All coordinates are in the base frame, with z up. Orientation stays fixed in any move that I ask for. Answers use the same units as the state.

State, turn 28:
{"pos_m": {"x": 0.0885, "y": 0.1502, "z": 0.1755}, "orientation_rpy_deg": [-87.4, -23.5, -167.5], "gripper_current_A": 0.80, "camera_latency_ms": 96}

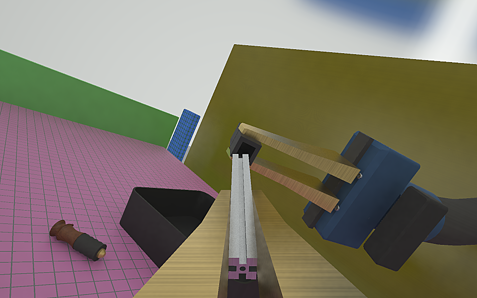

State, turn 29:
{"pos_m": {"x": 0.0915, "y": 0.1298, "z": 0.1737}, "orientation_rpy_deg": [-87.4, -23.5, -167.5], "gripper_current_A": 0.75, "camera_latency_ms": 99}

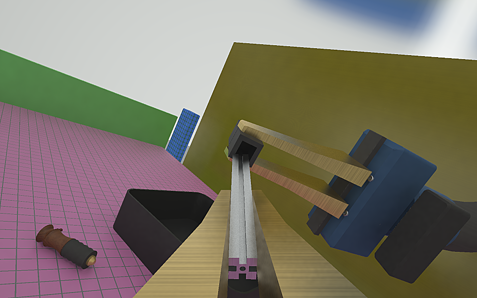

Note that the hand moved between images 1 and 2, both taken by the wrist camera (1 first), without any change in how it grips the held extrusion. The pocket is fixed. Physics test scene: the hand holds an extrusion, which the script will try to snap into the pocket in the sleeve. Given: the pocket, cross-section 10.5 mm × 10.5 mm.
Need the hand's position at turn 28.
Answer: {"x": 0.0885, "y": 0.1502, "z": 0.1755}
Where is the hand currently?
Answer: {"x": 0.0915, "y": 0.1298, "z": 0.1737}
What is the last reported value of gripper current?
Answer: 0.75 A
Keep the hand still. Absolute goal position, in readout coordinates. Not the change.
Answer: {"x": 0.0915, "y": 0.1298, "z": 0.1737}
